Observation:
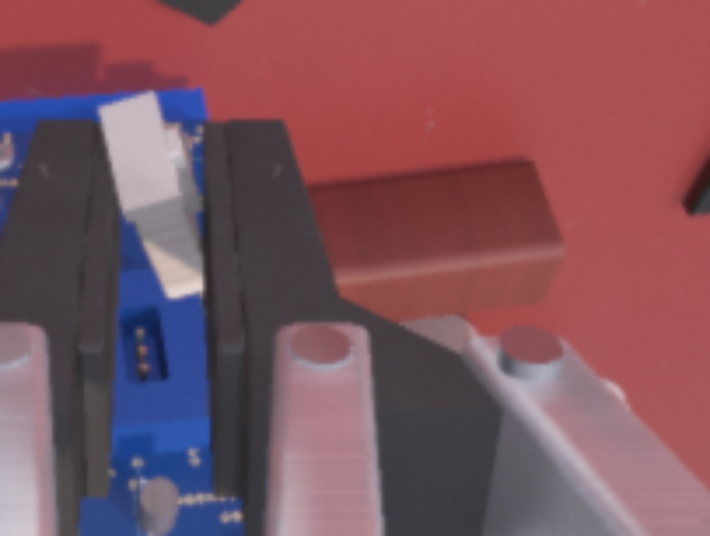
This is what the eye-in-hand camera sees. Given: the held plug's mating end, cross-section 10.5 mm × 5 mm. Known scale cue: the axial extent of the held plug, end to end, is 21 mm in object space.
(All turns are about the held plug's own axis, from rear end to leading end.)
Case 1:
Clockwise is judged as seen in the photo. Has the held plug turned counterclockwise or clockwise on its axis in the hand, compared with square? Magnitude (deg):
12.2 deg counterclockwise

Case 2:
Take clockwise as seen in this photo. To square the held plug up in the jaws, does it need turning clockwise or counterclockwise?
clockwise

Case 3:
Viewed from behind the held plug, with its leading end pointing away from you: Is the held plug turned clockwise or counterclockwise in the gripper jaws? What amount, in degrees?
12.2 deg counterclockwise

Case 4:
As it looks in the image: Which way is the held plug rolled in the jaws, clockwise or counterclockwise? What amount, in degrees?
12.2 deg counterclockwise

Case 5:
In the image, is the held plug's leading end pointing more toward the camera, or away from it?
away
